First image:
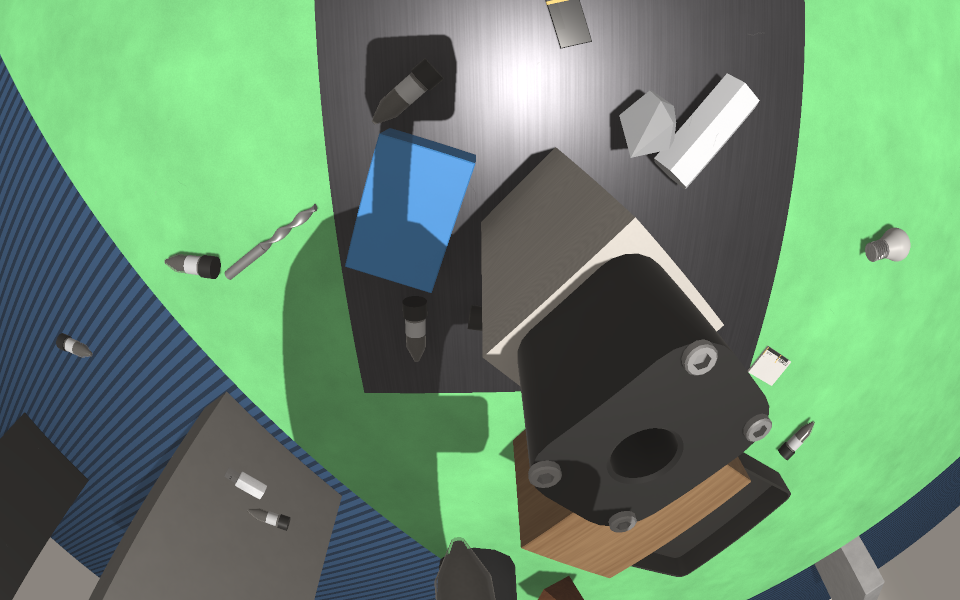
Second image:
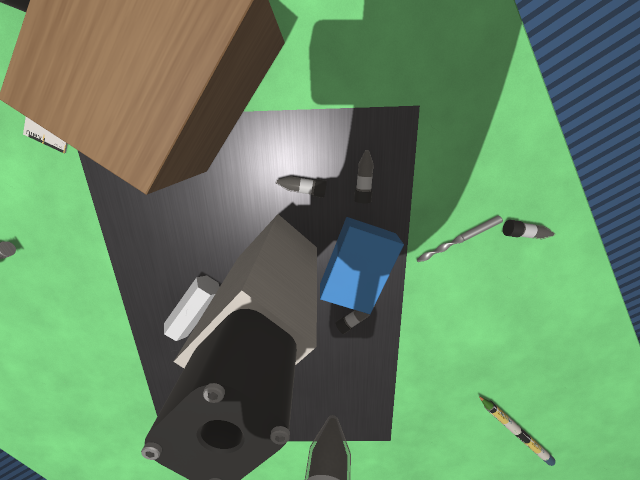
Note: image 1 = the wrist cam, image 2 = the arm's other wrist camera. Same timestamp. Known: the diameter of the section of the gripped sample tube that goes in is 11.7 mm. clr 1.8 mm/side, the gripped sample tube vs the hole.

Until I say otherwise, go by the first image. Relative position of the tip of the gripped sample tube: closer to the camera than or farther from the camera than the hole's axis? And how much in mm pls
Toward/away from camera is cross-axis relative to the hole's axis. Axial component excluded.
10.5 mm farther

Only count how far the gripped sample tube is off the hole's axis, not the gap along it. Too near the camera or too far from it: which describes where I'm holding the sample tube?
Too far from it.

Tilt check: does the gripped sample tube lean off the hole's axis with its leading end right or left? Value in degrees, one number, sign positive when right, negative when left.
-8

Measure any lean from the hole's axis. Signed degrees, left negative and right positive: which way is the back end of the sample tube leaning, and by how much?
+8°
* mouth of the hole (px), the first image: (645,457)
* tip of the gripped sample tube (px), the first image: (457,540)
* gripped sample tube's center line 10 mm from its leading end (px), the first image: (462,578)
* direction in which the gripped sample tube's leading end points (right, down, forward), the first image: [-0.12, -0.45, 0.89]
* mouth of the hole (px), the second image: (220,437)
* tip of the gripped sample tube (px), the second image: (333,418)
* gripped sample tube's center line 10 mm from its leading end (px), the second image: (330,451)
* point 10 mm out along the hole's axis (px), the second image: (211,467)
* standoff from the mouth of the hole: 6.7 mm
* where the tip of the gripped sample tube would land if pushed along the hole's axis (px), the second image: (332,400)
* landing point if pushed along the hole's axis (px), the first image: (458,516)
